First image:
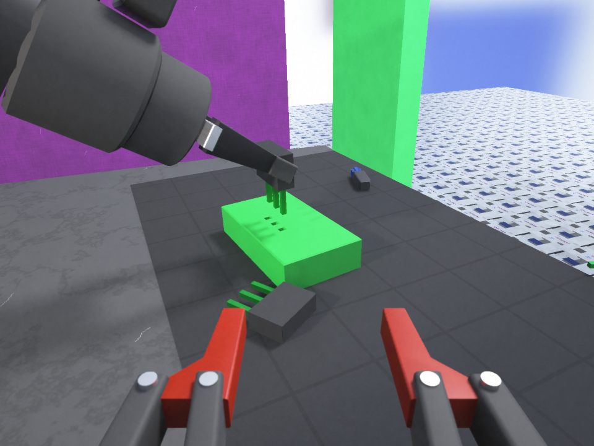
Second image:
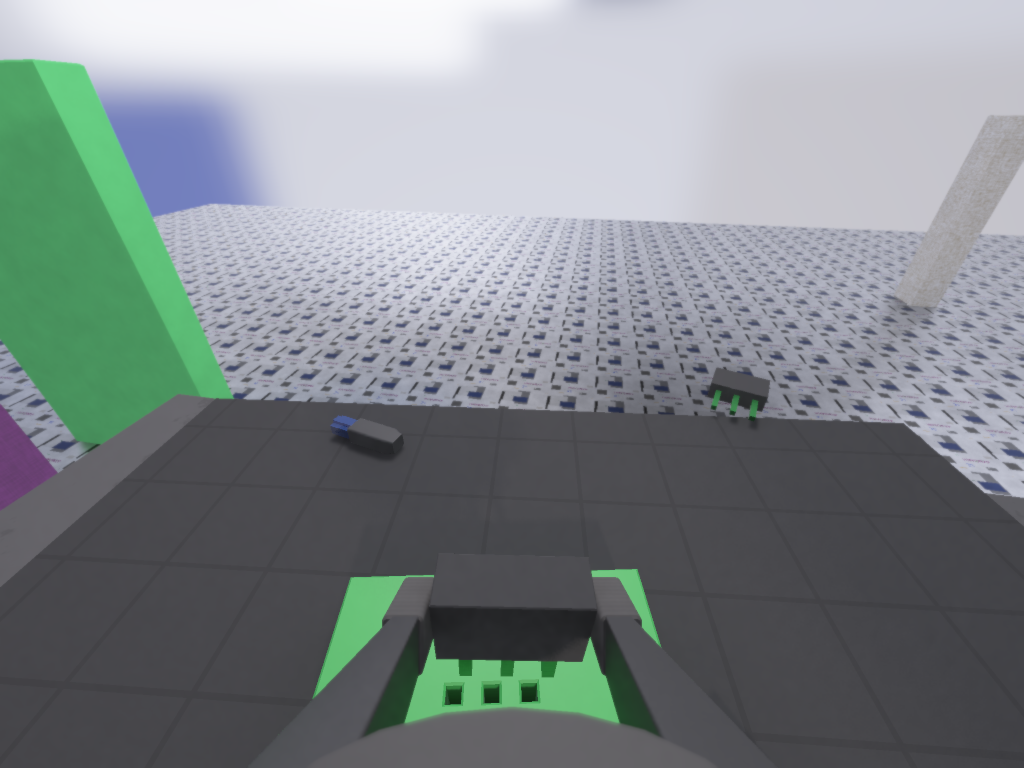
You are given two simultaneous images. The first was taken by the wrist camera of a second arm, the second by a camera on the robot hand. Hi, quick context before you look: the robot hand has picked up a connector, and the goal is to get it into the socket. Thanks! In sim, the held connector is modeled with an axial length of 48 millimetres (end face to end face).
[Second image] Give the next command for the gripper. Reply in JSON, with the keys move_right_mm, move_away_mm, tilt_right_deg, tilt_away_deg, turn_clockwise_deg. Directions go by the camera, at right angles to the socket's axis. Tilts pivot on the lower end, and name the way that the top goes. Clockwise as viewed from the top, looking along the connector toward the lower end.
{"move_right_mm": -5.0, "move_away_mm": 0.2, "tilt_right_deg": -2, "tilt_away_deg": 1, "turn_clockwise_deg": -2}

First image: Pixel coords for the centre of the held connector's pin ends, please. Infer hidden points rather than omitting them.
(276, 207)

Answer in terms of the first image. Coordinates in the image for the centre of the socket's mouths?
(274, 222)

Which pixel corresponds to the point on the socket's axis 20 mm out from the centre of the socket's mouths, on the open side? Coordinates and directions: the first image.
(273, 199)

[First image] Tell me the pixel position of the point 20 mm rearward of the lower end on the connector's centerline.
(275, 183)

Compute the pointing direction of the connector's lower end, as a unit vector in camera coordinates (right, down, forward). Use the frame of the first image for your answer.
[0.03, 0.88, 0.48]

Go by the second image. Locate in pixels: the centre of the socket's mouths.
(491, 692)

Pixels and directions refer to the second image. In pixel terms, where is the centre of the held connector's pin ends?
(506, 669)

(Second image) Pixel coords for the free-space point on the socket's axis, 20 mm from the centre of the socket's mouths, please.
(489, 662)

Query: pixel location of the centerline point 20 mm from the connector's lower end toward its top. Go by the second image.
(509, 637)

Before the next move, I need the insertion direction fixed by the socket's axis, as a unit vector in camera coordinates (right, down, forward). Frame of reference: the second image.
[0.00, 0.84, 0.55]

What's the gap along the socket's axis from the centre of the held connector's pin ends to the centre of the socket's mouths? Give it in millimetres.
15.4 mm

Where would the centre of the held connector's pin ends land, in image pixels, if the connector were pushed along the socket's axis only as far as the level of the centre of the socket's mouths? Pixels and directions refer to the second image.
(507, 692)

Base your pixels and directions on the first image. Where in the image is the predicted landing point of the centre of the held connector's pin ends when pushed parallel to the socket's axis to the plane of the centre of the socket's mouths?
(277, 225)

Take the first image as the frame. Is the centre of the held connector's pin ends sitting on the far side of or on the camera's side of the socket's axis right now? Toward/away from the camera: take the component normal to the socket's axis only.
camera's side

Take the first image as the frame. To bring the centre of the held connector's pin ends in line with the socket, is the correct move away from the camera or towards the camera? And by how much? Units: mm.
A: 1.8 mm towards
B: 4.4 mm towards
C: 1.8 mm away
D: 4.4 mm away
D
